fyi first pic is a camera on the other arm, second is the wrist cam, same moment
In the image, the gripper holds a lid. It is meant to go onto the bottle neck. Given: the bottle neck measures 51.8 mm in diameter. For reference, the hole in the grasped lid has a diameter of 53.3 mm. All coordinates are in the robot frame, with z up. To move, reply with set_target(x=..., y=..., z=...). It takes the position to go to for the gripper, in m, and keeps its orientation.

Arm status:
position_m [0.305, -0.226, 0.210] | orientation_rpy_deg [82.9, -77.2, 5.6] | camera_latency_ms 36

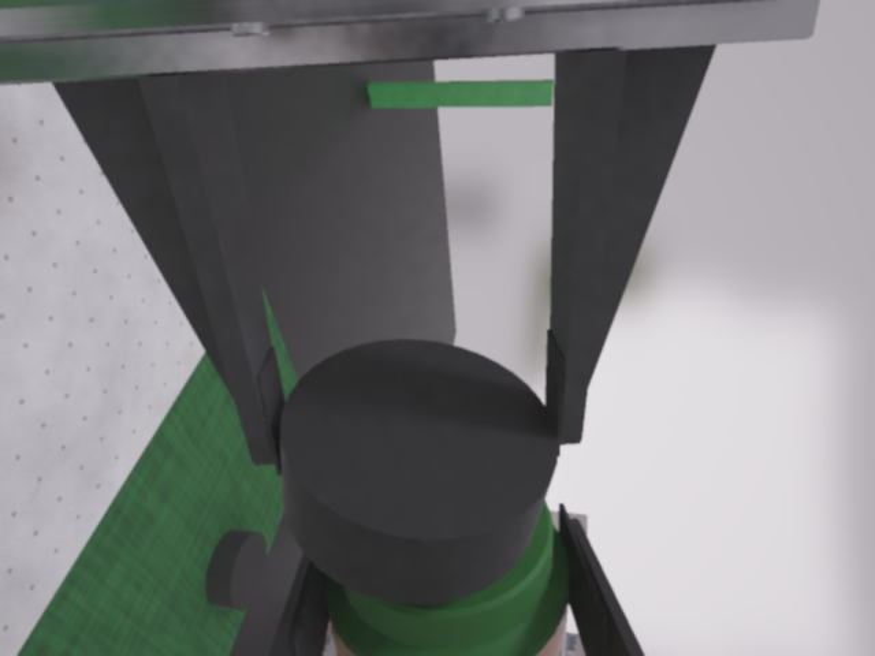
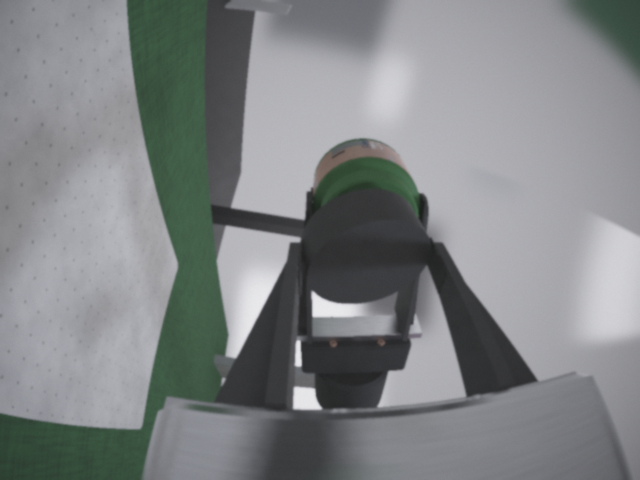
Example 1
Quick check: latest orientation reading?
[82.9, -77.2, 5.6]
